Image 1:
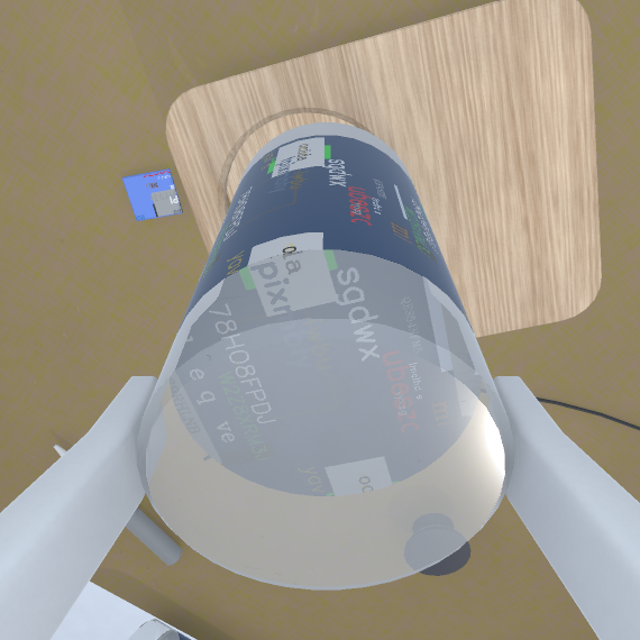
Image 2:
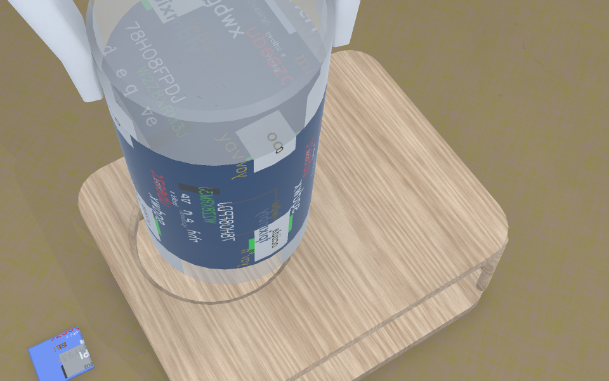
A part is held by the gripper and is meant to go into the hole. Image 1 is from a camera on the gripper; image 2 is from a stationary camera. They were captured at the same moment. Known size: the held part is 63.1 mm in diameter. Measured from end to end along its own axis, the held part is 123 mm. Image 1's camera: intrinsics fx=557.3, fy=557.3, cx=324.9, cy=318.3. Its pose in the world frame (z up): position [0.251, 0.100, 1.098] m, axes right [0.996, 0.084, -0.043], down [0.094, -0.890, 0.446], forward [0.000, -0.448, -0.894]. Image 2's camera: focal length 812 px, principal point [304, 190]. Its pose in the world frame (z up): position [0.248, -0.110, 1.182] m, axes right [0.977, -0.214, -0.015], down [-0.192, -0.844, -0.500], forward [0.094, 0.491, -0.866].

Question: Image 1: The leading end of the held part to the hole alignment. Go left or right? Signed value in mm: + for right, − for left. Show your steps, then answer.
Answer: Leading end at [326, 213], hole at [309, 205]
Gap along the axis ≈ 9.4 mm
Pushed straight in, it lands at [327, 206]
Its miss has a component of 17.4 px right
Scale that way ≈ 2.72 px/mm
Offset = 17.4 / 2.72 = 6.4 mm
Answer: -6.4

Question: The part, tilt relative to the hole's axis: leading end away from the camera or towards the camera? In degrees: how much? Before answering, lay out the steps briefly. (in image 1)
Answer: If it were straight, the part would be seen about 16° from end-on
It's seen about 21° from end-on
Its rear end leans 21 - 16 = 5° away from the camera, so its leading end points towards the camera
Answer: towards, 5°

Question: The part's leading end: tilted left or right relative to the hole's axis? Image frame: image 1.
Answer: left
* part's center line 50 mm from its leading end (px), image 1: [325, 279]
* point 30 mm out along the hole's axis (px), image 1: [303, 230]
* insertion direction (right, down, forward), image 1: [0.04, -0.45, 0.89]
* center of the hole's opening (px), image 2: [214, 224]
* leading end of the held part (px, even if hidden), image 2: [227, 208]
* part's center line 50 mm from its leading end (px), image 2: [222, 147]
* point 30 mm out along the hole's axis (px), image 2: [204, 186]
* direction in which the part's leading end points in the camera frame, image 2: [-0.05, 0.43, 0.90]
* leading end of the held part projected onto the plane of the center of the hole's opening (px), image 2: [230, 220]
